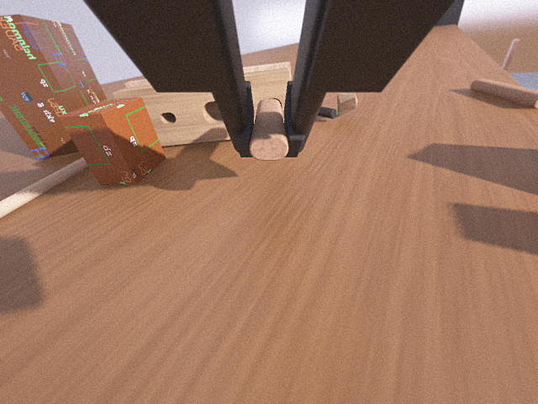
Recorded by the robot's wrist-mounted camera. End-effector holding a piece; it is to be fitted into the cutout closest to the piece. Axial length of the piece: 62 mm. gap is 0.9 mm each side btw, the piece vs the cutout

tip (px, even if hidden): [269, 107]
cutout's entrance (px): [270, 107]
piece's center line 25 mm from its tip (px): [269, 119]
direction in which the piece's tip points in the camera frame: [0.00, -0.56, 0.83]
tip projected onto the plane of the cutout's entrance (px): [269, 98]

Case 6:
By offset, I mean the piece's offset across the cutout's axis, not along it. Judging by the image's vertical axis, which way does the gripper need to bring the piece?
Down

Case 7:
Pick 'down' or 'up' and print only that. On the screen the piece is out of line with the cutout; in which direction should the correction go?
down

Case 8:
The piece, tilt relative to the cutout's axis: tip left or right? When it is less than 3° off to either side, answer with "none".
none

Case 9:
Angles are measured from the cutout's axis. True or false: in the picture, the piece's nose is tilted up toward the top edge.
False

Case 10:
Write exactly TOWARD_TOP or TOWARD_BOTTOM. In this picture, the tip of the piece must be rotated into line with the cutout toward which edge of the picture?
TOWARD_TOP

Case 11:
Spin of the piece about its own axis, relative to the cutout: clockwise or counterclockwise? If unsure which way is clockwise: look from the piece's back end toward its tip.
clockwise
